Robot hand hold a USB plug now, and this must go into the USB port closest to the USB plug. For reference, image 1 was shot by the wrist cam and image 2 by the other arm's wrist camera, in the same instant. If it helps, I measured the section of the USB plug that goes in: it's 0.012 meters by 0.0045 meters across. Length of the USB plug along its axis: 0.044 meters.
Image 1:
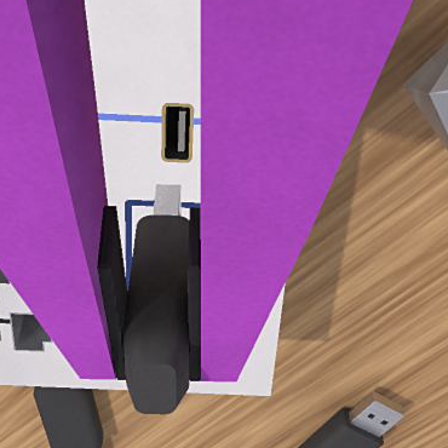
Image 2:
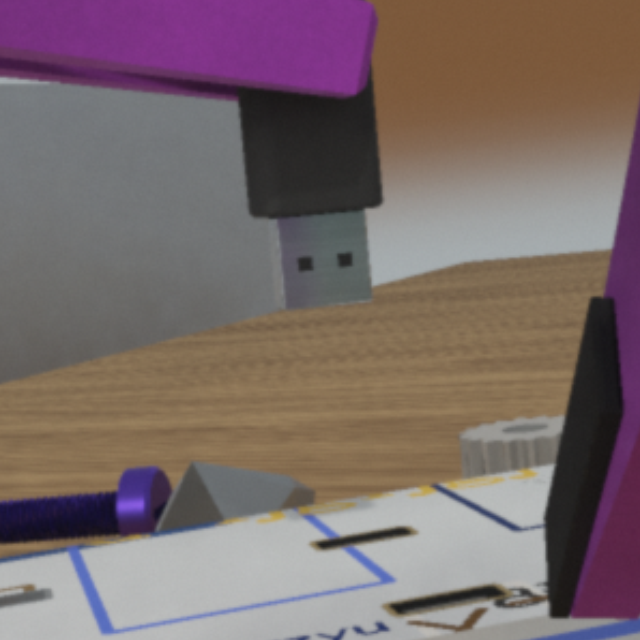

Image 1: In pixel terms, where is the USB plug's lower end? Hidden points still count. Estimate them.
(169, 210)

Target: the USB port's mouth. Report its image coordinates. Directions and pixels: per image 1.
(177, 133)

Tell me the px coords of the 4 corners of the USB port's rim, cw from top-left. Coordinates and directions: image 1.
(165, 105), (190, 107), (188, 159), (164, 158)

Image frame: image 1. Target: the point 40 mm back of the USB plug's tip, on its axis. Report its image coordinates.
(156, 370)

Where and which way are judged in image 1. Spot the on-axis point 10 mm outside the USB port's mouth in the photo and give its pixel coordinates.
(175, 157)

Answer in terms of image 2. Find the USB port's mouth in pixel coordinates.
(363, 538)

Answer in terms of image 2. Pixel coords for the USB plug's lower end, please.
(324, 305)

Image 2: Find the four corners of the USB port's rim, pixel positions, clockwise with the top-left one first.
(313, 542), (403, 526), (414, 533), (322, 550)

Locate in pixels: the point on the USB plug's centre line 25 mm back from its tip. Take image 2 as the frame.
(307, 110)

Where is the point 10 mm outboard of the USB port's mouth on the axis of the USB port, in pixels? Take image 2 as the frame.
(354, 464)

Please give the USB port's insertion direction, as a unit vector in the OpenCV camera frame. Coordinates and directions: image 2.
[0.12, 0.98, 0.15]

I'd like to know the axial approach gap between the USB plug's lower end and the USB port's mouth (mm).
31.5 mm

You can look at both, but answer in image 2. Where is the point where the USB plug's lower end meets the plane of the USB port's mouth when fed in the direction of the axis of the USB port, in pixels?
(353, 540)

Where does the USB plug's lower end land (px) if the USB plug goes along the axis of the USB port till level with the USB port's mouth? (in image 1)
(176, 127)

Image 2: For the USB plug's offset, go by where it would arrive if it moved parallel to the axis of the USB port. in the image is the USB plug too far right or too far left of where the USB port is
too far left

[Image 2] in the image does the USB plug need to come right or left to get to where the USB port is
right

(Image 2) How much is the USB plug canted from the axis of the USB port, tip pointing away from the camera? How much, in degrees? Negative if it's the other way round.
0

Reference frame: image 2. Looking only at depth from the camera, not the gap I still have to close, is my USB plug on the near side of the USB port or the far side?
It's on the near side.

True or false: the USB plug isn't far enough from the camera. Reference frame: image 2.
True

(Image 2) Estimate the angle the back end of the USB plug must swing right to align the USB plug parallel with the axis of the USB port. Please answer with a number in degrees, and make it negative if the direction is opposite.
-2

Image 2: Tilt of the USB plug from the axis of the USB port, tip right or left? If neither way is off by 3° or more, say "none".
none

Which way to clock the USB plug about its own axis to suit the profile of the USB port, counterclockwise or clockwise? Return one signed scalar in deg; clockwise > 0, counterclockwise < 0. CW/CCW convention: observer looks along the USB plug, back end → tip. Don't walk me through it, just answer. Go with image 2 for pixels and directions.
2

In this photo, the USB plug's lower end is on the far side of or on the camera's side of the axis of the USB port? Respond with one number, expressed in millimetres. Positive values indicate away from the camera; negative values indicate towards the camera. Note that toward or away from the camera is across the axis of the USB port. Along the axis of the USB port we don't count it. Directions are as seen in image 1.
-1.5

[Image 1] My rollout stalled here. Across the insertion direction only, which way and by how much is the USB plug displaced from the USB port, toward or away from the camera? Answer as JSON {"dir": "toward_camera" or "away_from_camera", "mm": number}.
{"dir": "toward_camera", "mm": 1.5}
